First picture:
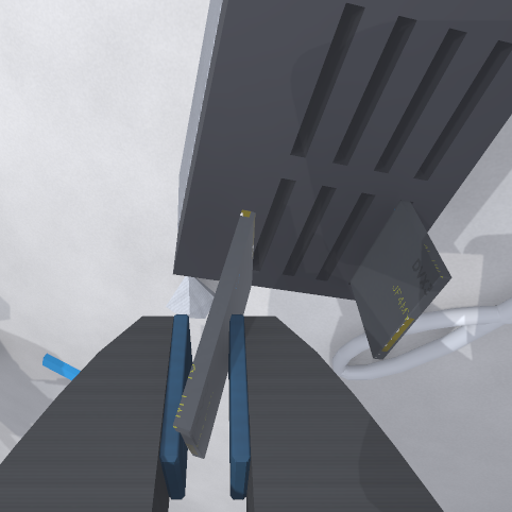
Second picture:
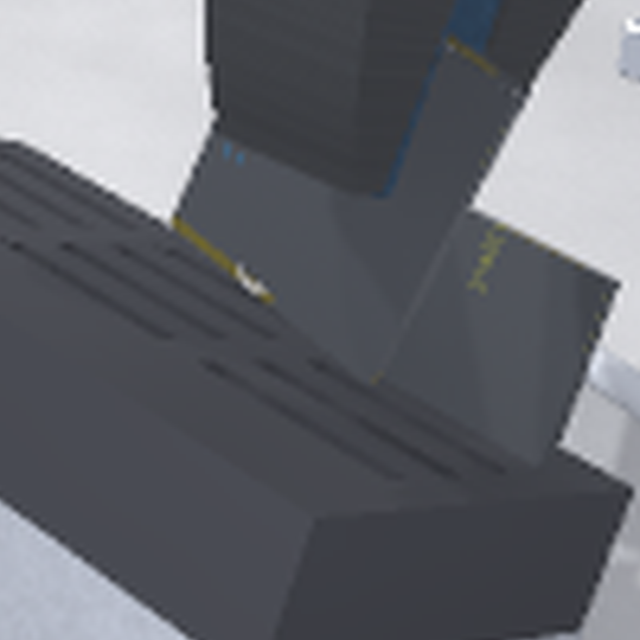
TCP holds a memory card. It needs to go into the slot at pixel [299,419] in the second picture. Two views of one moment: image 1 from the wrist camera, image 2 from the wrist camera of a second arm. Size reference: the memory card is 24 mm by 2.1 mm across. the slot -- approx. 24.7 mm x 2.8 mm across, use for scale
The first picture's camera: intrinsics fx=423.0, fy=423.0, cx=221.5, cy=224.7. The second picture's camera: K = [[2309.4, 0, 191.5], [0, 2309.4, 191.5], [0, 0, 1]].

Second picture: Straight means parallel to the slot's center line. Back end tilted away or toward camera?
toward
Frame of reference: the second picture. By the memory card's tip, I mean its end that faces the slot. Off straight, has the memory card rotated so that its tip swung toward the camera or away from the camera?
Away from the camera
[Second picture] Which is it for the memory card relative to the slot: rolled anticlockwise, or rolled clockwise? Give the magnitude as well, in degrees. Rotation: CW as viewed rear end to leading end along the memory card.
Anticlockwise, 12°
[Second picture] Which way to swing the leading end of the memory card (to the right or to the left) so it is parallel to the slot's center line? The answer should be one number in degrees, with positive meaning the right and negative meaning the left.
6
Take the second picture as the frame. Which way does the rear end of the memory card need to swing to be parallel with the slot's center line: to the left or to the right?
Left
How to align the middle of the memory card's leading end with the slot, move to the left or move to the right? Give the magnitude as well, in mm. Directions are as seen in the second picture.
Right, 6 mm
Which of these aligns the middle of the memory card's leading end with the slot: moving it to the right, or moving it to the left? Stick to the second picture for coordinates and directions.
Right
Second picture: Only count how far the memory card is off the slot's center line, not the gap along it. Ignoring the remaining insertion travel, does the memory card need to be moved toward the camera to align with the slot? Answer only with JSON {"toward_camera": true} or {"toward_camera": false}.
{"toward_camera": false}
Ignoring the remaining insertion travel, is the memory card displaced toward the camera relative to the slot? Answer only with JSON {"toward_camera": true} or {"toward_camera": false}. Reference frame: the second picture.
{"toward_camera": true}
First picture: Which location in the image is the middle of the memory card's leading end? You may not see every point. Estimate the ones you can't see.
(247, 251)
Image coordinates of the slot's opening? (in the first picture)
(269, 229)
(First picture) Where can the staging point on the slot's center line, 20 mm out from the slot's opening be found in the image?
(280, 308)
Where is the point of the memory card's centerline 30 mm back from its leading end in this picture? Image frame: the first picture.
(195, 430)
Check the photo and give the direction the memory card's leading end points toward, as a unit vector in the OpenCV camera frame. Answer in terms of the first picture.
[0.27, -0.79, 0.55]
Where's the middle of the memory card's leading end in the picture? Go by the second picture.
(272, 300)
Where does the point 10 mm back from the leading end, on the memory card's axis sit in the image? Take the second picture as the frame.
(313, 215)
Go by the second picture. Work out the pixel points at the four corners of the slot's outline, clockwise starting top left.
(197, 362), (217, 362), (408, 479), (389, 480)
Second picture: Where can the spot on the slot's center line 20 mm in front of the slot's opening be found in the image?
(369, 215)
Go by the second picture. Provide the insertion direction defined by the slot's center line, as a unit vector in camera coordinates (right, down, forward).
[-0.30, 0.93, 0.22]
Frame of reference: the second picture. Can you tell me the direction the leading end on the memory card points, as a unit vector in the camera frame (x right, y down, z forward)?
[-0.33, 0.77, 0.55]
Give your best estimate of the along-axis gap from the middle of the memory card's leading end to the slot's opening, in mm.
10 mm
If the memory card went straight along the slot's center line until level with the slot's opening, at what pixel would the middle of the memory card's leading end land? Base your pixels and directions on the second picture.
(236, 407)
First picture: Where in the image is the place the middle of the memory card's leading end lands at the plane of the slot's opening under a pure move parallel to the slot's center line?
(245, 213)
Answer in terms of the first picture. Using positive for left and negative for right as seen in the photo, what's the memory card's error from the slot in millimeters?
+5 mm
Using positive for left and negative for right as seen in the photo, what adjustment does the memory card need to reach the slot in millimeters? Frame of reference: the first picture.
-5 mm
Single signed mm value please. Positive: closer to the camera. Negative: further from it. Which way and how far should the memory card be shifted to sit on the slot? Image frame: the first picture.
-5
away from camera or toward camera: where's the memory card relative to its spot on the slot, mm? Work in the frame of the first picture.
toward camera, 5 mm
